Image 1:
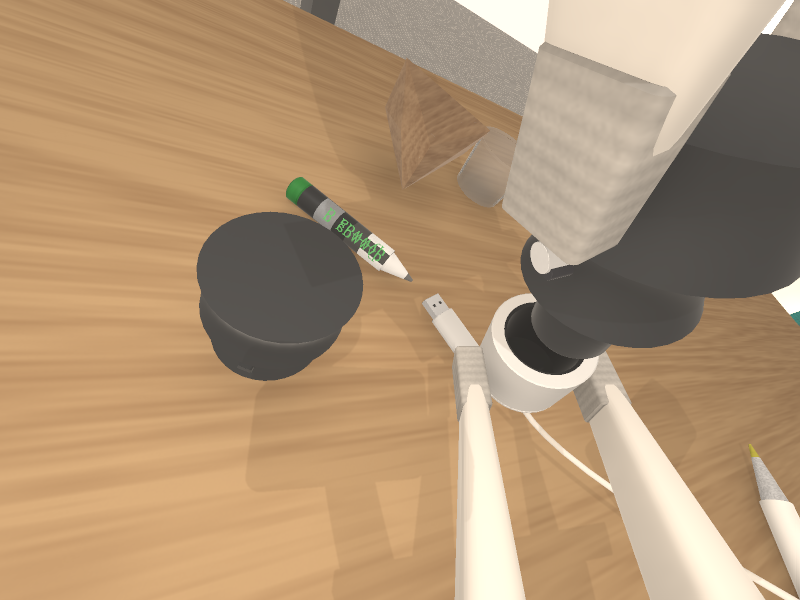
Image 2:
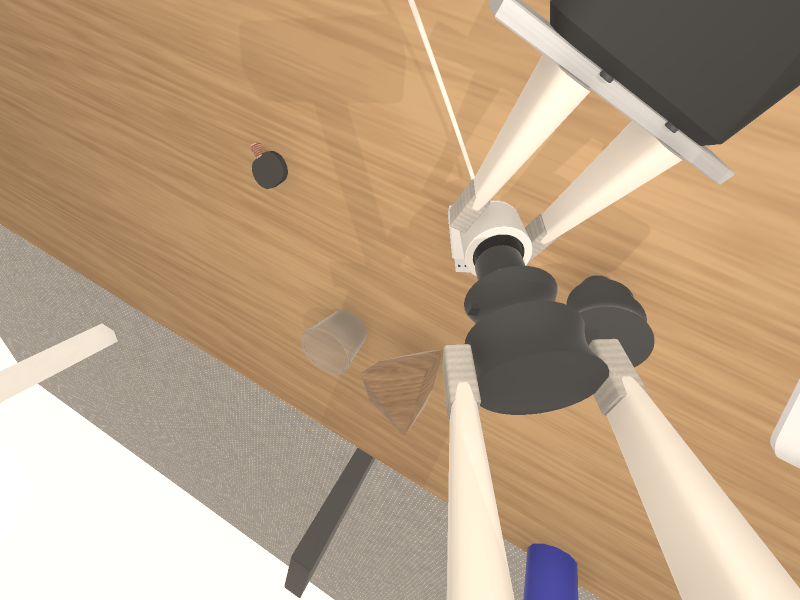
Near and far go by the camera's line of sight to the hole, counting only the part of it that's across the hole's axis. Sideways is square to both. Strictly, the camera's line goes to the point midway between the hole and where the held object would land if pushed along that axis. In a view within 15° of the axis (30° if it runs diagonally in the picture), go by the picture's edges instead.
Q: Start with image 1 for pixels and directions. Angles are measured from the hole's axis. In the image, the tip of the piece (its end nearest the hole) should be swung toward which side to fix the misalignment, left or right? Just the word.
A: left
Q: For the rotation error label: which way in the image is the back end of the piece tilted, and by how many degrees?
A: Left, 4°
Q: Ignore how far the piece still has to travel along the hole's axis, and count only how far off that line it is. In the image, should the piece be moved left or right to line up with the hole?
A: Left
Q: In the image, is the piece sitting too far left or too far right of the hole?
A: Right
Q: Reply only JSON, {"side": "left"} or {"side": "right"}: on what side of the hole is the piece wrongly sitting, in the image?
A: {"side": "right"}
